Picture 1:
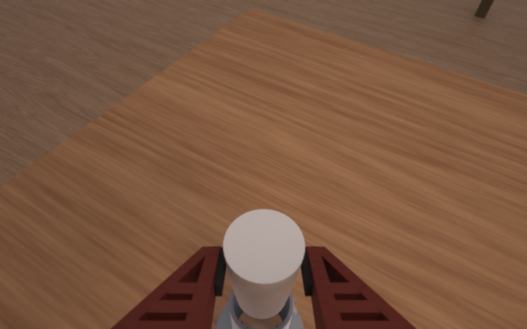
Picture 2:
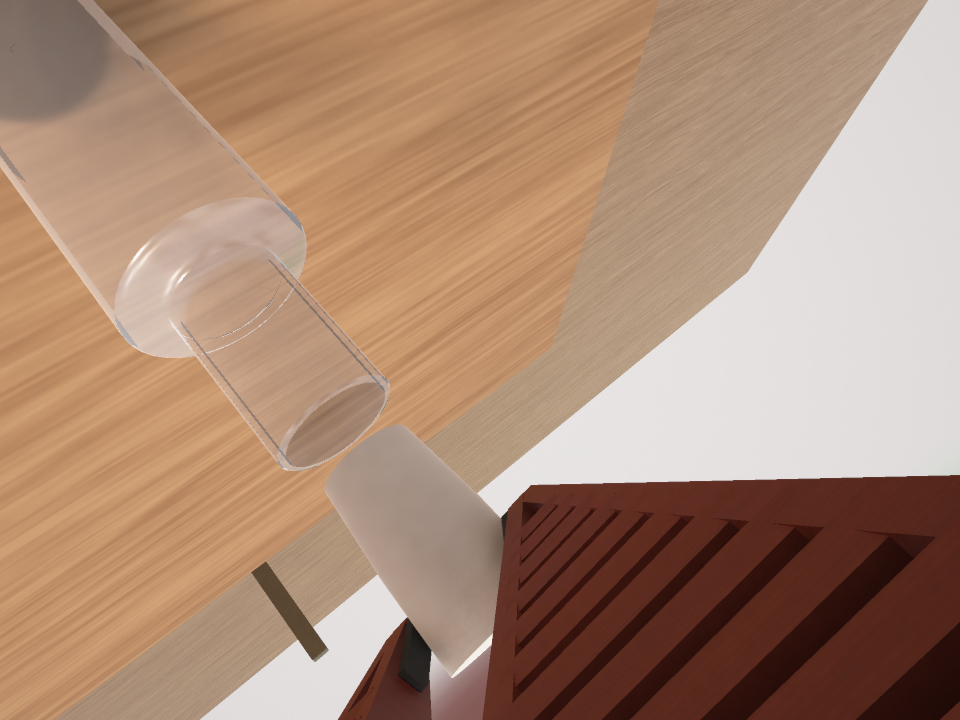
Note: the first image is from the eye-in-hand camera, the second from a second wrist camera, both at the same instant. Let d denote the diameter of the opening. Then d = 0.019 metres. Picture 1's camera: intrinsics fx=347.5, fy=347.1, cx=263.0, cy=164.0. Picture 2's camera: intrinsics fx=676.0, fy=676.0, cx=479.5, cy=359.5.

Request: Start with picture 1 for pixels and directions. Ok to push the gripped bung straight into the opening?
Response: Yes. It's lined up and straight, so push it straight in.
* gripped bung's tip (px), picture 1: (261, 292)
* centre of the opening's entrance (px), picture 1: (261, 301)
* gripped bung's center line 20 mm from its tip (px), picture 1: (263, 265)
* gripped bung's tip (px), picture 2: (367, 460)
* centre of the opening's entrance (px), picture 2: (337, 425)
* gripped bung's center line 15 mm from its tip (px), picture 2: (428, 533)
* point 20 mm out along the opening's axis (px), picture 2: (415, 518)
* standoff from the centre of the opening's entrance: 8 mm
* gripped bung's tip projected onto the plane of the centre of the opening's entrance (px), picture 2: (338, 425)
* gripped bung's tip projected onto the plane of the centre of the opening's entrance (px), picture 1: (261, 301)
